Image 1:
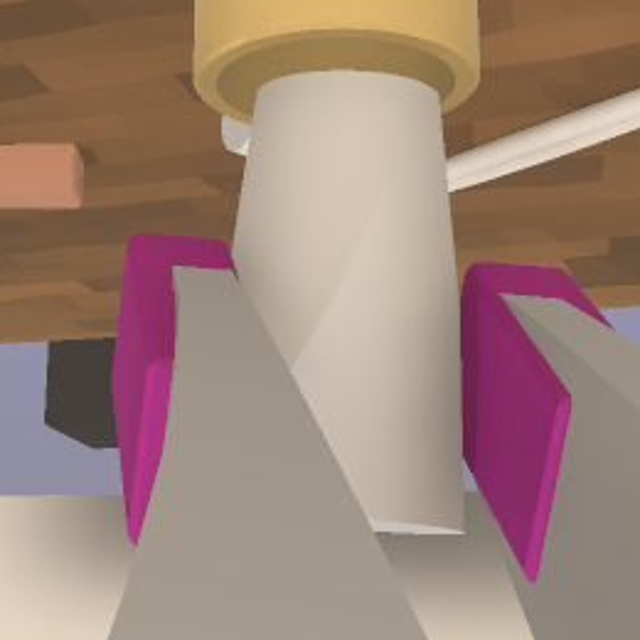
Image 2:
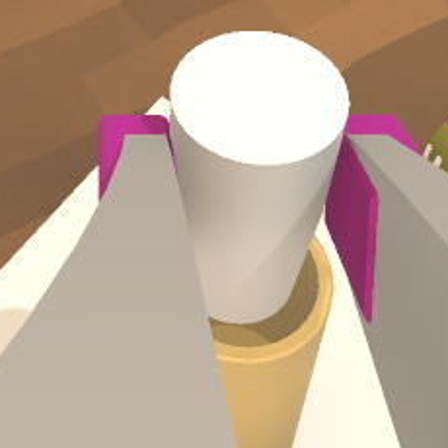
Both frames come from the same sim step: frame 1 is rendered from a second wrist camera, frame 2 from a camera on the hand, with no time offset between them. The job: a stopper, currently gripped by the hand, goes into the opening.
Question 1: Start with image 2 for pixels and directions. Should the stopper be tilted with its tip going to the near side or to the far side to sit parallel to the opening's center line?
far side

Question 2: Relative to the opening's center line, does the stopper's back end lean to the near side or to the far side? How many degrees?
far side, 6.5°

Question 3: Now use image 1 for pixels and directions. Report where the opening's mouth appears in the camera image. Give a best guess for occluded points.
(333, 85)

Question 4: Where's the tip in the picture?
(346, 97)

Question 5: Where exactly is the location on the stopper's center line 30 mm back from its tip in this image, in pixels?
(335, 446)

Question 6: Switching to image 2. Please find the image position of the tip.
(235, 274)

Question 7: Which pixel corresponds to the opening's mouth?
(243, 277)

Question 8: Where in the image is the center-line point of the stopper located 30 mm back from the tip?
(254, 129)

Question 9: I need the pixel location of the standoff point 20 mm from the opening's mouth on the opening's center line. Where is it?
(255, 201)

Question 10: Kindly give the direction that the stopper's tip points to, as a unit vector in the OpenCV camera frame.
[0.00, 0.69, 0.73]

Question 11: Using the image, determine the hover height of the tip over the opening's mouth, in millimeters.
1.0 mm

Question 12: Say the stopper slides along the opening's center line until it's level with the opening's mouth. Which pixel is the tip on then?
(235, 277)

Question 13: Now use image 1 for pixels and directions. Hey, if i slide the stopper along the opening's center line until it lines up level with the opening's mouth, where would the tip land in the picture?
(346, 86)

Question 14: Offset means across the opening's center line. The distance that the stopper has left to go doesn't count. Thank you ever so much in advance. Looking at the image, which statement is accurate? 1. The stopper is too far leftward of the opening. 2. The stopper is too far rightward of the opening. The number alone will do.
2

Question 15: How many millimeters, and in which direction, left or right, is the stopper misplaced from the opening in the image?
1.1 mm, right
